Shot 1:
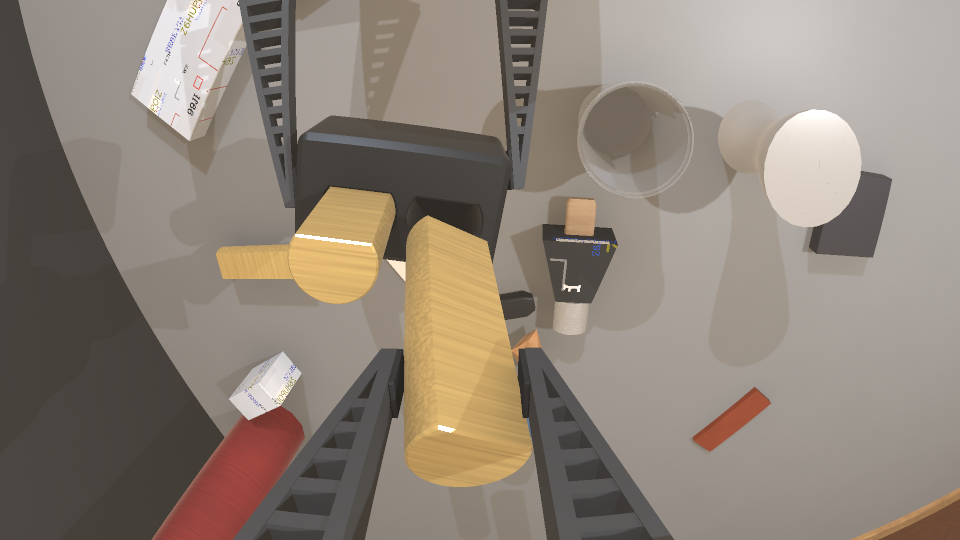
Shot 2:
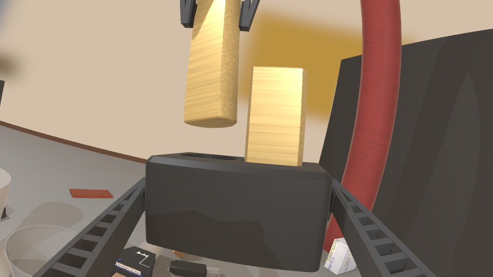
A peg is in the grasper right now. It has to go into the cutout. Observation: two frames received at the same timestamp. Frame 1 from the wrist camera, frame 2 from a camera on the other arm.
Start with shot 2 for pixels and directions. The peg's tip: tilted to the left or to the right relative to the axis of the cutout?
Right

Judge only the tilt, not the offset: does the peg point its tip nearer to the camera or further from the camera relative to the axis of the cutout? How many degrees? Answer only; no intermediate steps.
Nearer, 10 degrees

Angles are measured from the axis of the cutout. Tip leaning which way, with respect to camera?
Toward the camera.

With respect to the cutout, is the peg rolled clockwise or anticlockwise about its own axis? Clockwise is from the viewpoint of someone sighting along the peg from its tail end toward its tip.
Clockwise

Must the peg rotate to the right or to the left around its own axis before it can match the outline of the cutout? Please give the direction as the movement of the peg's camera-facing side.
Right

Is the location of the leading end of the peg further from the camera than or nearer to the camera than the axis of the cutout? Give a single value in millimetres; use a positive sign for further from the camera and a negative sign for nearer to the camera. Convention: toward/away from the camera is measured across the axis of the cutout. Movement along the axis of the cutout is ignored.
1.8
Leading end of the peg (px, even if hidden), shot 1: x=446, y=245
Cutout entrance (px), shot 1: x=444, y=222
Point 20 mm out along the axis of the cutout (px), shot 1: x=443, y=245
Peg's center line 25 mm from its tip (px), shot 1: x=451, y=295
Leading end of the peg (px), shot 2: x=209, y=122
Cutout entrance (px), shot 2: x=208, y=156
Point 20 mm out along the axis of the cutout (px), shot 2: x=211, y=114
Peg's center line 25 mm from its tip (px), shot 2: x=212, y=74
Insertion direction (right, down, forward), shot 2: [-0.07, 1.00, 0.00]
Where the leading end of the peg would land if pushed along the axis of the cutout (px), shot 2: x=207, y=156
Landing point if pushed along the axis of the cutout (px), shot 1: x=447, y=226
